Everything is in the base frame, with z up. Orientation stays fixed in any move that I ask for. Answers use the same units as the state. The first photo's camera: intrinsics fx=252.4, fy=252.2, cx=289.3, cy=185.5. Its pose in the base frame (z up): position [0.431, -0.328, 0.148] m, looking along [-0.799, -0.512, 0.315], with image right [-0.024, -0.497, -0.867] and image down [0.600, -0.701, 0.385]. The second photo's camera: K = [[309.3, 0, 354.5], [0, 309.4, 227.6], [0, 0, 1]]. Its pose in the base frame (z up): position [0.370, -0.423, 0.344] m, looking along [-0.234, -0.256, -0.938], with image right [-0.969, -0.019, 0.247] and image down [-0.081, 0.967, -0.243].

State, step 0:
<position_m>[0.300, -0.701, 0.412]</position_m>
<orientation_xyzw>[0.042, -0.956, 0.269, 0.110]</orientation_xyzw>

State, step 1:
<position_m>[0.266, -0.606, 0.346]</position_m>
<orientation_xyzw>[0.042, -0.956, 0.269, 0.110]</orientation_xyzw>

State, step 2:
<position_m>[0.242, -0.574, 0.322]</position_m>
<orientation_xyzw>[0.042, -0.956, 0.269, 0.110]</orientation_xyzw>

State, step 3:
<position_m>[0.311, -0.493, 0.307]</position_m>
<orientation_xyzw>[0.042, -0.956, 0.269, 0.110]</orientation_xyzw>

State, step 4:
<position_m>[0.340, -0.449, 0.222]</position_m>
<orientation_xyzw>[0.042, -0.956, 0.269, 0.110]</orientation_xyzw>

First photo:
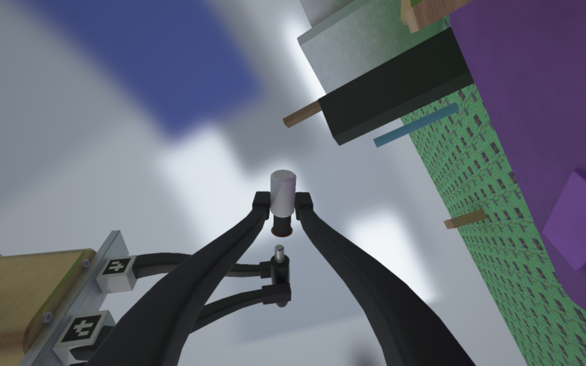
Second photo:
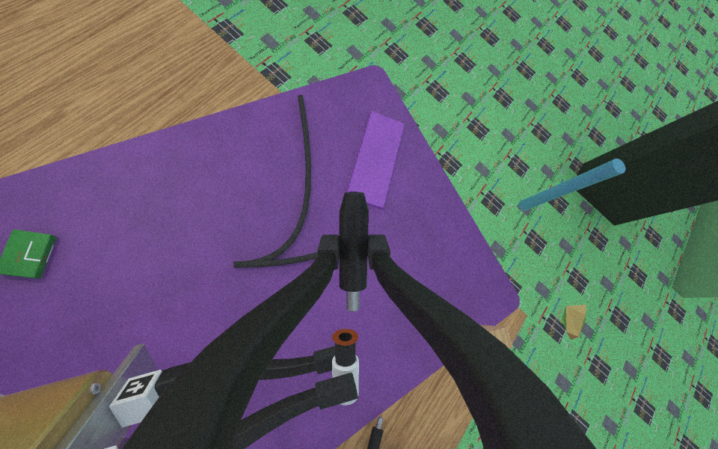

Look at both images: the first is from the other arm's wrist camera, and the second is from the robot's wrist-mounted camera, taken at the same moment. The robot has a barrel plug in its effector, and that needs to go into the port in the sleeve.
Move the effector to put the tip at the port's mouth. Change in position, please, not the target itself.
[0.001, 0.012, -0.009]
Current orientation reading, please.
[0.042, -0.956, 0.269, 0.110]
